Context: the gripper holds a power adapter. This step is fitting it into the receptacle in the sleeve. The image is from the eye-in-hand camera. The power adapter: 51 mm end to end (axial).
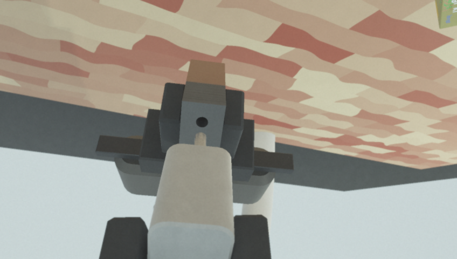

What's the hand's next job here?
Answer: It's lined up and straight, so push it straight in.
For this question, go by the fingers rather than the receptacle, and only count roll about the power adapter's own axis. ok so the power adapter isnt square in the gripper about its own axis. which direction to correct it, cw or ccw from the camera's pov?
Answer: ccw
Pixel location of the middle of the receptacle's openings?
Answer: (199, 141)
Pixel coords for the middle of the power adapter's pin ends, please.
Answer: (198, 156)
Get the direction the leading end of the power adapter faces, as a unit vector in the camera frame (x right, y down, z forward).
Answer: [-0.02, -0.53, 0.85]
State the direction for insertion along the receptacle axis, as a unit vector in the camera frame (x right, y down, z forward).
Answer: [-0.02, -0.53, 0.84]
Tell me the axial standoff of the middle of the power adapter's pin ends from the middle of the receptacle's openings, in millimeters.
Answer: 10.3
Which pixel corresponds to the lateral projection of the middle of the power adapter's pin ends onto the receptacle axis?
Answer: (198, 156)
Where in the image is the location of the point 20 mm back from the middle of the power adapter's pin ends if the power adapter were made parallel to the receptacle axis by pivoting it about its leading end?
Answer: (195, 192)
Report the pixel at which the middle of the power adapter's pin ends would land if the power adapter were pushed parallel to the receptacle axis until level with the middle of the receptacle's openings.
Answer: (199, 141)
